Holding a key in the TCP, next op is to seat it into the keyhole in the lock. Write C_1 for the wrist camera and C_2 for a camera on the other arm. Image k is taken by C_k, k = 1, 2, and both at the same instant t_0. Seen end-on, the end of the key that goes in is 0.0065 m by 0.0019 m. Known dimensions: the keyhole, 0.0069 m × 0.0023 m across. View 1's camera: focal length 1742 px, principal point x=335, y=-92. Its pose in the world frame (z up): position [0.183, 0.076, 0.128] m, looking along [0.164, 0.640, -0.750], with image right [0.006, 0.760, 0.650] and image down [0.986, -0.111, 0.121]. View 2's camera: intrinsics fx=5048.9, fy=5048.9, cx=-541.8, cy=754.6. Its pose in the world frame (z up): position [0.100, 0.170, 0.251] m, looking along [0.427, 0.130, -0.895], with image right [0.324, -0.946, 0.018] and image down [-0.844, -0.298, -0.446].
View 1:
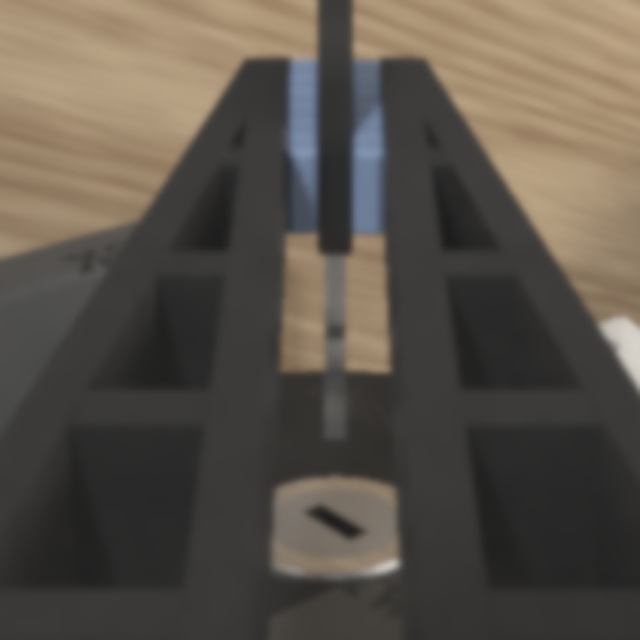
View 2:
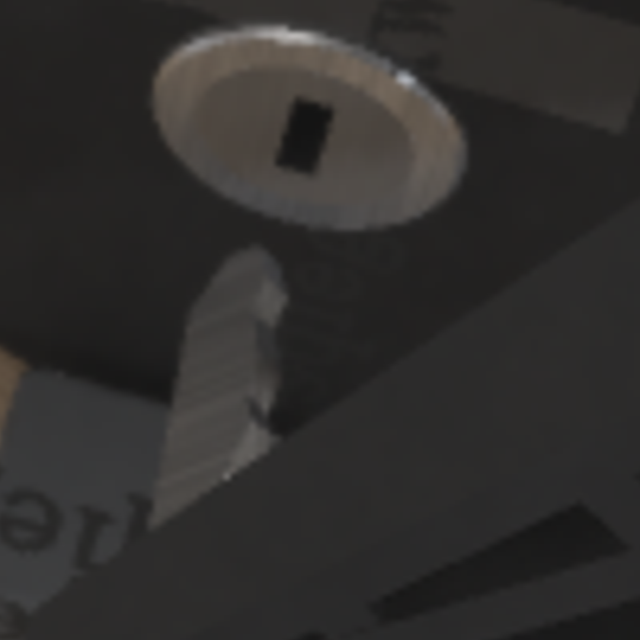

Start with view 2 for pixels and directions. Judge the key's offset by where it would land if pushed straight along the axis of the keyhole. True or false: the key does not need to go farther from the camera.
True

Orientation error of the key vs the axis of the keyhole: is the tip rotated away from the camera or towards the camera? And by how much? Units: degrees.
away, 7.3 degrees

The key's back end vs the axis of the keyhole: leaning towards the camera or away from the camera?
towards

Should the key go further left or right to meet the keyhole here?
right

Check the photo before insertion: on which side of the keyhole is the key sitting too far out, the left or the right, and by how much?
The left, 0.6 mm

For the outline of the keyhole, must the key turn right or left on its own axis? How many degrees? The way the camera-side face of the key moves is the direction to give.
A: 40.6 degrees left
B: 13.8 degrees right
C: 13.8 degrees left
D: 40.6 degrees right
A

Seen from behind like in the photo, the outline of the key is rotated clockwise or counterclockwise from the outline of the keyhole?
clockwise

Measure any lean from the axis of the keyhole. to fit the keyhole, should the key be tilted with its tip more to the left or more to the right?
right

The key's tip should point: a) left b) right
b
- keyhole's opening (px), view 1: x=334, y=522
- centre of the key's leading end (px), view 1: x=335, y=432
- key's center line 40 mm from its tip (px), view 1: x=335, y=31
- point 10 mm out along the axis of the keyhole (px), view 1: x=334, y=420
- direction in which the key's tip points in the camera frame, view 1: [0.00, 0.95, 0.32]
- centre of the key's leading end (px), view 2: x=253, y=259
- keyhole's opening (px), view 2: x=304, y=136
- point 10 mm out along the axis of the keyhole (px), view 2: x=258, y=280
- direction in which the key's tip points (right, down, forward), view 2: [0.22, -0.81, 0.55]
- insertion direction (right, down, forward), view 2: [0.32, -0.84, 0.43]
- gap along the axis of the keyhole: 8.4 mm
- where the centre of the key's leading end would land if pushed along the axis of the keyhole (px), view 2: x=292, y=139
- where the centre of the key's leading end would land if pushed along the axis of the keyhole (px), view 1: x=335, y=517

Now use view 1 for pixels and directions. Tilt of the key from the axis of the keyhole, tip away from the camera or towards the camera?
away
